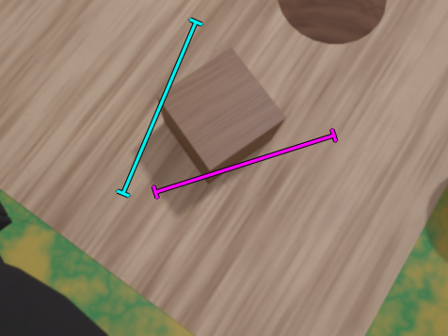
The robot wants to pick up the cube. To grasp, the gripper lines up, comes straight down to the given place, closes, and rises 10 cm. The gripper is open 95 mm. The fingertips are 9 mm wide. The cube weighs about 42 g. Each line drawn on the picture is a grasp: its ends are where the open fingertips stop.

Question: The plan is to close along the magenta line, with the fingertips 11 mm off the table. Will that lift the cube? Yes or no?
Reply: No
